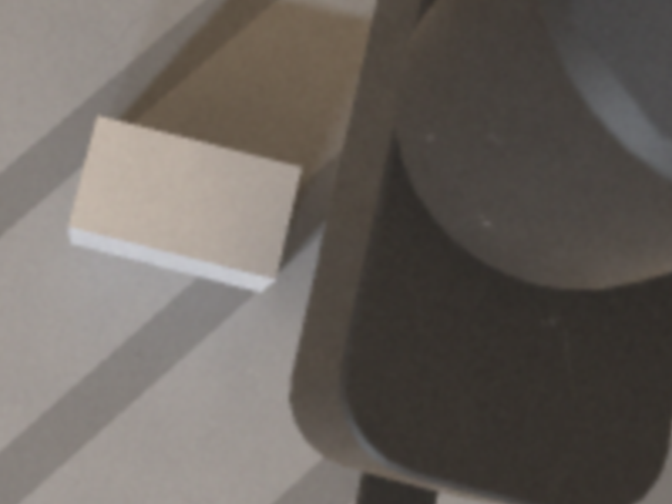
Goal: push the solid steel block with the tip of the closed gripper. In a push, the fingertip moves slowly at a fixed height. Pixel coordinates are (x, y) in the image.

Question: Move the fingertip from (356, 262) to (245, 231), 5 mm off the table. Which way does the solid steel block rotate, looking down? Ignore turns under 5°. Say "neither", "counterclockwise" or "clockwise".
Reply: neither
